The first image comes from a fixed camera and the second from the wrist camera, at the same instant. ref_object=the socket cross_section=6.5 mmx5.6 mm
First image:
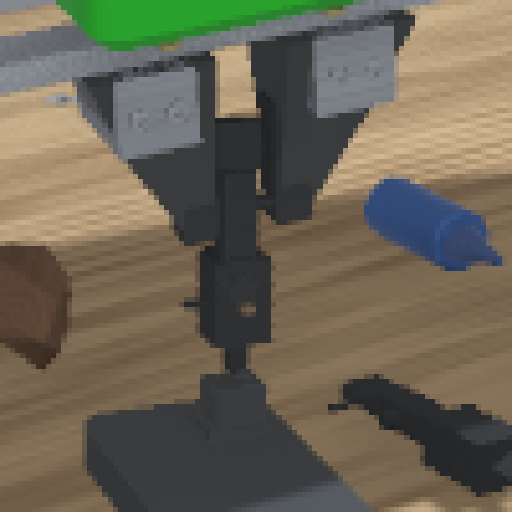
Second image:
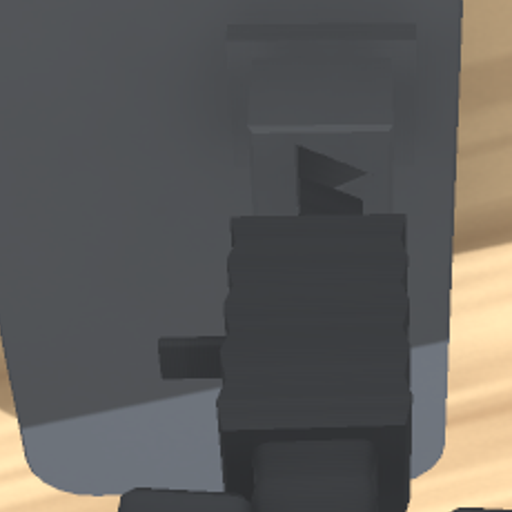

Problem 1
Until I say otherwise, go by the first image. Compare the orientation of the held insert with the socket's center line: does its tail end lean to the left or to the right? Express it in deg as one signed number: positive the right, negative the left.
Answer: 0

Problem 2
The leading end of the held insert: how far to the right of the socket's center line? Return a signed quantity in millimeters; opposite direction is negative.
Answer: 0
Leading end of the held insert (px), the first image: (233, 368)
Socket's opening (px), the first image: (233, 379)
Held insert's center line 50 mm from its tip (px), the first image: (235, 146)
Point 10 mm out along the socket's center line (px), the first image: (234, 336)
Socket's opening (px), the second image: (322, 175)
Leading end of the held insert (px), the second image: (321, 199)
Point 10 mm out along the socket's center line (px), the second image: (320, 267)
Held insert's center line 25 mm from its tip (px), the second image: (316, 458)
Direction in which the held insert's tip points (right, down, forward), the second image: [-0.09, -0.63, 0.77]
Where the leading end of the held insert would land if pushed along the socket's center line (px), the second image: (322, 175)
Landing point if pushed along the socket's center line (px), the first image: (233, 379)
